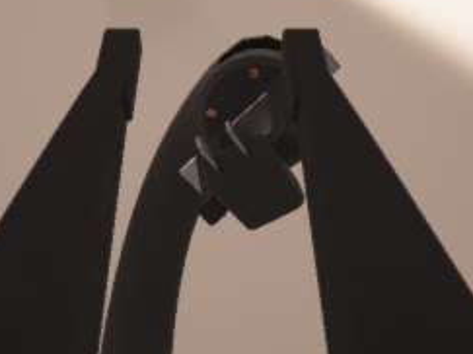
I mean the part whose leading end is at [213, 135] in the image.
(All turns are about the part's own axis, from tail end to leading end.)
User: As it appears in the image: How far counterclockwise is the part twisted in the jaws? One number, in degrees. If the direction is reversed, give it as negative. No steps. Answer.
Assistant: -7
